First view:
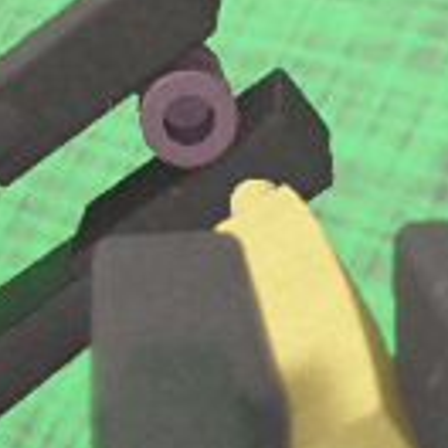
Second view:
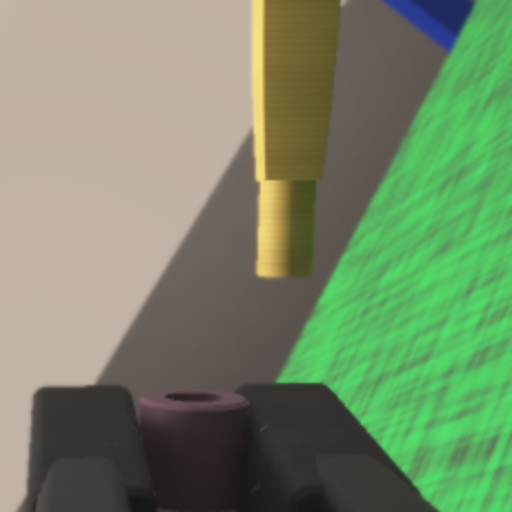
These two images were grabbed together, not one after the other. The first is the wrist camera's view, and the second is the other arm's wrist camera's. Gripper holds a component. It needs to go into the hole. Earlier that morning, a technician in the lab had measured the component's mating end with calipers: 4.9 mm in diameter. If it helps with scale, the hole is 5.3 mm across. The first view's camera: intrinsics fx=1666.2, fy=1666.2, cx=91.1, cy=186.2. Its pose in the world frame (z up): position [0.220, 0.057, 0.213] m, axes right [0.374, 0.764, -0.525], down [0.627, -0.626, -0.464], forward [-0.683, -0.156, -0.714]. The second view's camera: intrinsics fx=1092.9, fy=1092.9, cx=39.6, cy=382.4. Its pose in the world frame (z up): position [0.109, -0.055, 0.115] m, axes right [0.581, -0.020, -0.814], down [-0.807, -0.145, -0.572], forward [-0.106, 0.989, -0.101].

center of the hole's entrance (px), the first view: (189,120)
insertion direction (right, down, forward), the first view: [0.01, -0.25, 0.97]
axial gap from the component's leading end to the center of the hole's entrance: 11.0 mm
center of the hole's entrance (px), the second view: (193,397)
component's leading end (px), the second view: (284,275)
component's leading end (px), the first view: (256,203)
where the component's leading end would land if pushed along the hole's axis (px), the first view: (246,175)
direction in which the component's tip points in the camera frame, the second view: [0.00, 0.99, 0.15]
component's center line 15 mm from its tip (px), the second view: (291,105)
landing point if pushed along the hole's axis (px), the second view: (280,395)
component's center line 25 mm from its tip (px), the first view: (284,285)
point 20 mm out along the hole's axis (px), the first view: (200,167)

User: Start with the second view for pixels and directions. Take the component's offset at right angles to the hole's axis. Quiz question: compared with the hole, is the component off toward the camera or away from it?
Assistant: Away from it

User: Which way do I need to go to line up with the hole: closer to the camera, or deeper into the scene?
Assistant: Closer to the camera.
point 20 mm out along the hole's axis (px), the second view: (199,174)

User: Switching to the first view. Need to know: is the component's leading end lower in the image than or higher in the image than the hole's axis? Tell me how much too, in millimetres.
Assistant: 5.7 mm lower

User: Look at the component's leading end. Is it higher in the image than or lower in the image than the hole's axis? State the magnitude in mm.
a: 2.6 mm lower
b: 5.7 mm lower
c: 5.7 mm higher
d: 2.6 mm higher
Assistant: b
